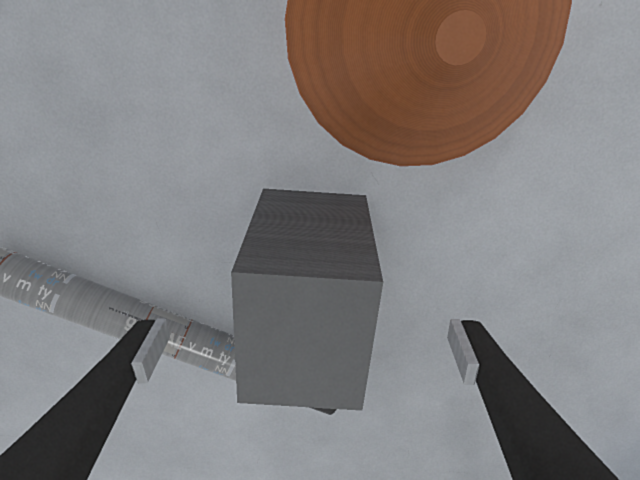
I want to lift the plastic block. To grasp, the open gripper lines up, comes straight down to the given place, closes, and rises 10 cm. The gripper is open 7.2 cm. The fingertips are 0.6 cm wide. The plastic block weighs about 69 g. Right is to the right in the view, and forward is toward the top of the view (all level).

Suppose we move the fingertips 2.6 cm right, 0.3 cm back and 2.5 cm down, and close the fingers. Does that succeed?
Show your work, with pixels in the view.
Open fingertips: (278, 282) and (509, 282)
Their height above the table: 2.2 cm
Way in: a finger hits the plastic block at (264, 354).
Answer: No.
